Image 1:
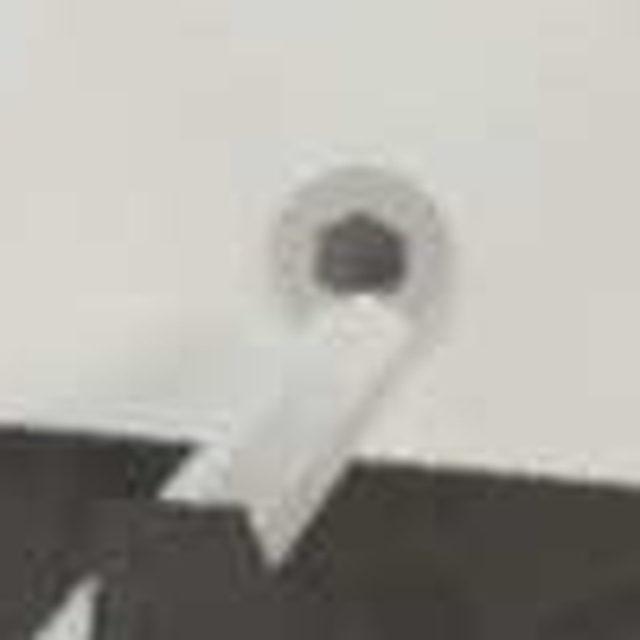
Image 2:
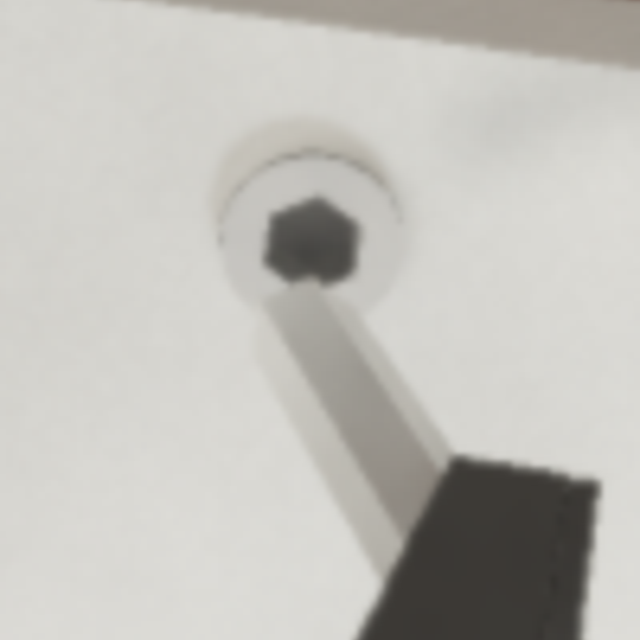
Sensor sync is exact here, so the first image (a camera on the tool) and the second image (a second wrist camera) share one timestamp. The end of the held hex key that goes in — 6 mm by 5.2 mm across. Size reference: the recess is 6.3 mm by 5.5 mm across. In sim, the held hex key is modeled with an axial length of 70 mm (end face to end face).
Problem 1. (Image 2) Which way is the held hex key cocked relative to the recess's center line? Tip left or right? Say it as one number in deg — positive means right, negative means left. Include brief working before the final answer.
Tip at (301, 327)
20 mm back along its center line: (384, 460)
If it were straight, that would be at (312, 458)
The difference has a component of 71.7 px right
At about 21.57 px/mm, that's 71.7 / 21.57 = 3.3 mm
Its tail end leans asin(3.3 / 20) = 9° that way, so its tip points left
Answer: -9
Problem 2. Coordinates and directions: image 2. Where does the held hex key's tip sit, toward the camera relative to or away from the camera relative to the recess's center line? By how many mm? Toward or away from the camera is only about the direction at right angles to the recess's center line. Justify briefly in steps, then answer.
Image 2: tip at (301, 327), recess at (312, 245)
Image 1: tip at (364, 342), recess at (360, 259)
Let g be the gap along the axis, d the offset away from image 2's camera, and s the offset to the right in image 2
s ≈ -1.0 mm
In image 2 it looks 4.3 mm out along the axis: 0.28 g + 0.96 d + 0.01 s = 4.3
In image 1 it looks 4.4 mm out along the axis: 0.27 g - 0.91 d + 0.31 s = 4.4
Solving: g = 16.4 mm, d = -0.3 mm
Answer: Toward, 0.3 mm
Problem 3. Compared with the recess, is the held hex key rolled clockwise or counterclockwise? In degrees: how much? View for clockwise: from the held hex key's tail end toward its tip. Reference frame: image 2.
0 degrees
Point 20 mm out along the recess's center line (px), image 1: (340, 360)
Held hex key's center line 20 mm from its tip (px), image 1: (271, 461)
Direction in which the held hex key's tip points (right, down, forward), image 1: [0.30, -0.28, 0.91]
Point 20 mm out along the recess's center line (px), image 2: (324, 352)
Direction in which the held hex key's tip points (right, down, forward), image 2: [-0.36, -0.31, 0.88]
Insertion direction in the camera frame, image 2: [-0.20, -0.30, 0.93]
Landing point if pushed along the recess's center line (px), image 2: (294, 242)
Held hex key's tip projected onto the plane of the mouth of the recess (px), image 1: (378, 261)
